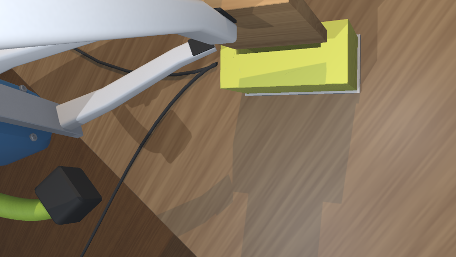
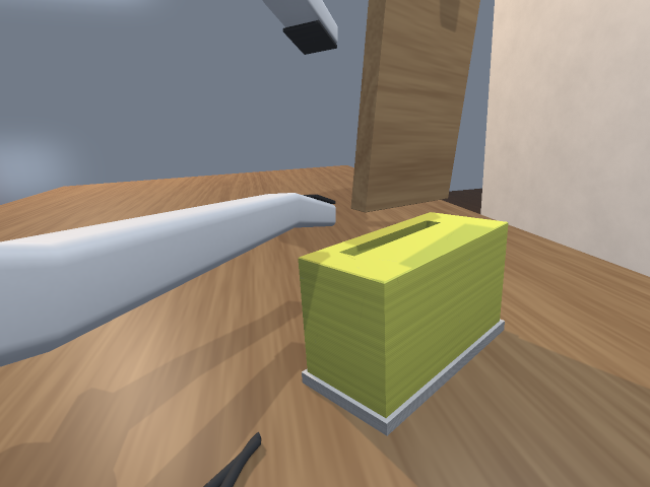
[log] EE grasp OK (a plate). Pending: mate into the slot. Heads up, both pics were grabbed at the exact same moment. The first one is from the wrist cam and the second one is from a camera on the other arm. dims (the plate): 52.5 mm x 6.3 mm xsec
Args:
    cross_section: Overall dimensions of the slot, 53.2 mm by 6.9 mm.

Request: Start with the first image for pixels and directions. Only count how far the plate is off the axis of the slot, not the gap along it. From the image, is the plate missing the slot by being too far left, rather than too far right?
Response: No
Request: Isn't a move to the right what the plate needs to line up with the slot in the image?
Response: No
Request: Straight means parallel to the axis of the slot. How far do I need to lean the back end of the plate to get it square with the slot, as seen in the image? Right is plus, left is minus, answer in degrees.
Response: -4°
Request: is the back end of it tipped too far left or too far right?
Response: right
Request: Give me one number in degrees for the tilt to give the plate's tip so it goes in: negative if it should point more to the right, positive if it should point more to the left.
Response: -4°
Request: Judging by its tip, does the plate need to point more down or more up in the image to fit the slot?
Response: down
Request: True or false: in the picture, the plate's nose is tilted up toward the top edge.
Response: True
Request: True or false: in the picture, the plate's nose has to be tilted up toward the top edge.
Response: False
